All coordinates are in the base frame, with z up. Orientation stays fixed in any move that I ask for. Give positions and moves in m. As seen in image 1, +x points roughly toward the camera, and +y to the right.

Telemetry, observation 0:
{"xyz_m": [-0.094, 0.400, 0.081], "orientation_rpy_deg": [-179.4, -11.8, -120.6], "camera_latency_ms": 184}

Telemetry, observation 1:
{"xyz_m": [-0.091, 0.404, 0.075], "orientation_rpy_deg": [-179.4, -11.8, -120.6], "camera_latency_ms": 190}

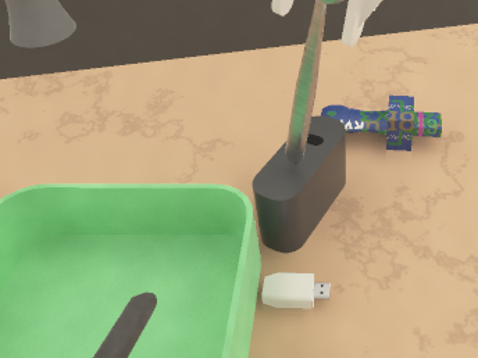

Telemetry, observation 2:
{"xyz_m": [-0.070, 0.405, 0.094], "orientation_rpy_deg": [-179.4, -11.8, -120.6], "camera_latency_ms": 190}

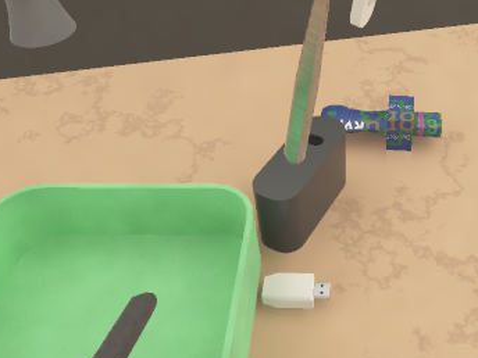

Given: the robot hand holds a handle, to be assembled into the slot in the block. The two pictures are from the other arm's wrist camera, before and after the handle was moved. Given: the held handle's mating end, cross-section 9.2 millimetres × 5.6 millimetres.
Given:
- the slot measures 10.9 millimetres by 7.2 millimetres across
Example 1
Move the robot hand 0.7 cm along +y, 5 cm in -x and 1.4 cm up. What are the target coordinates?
[-0.120, 0.412, 0.108]
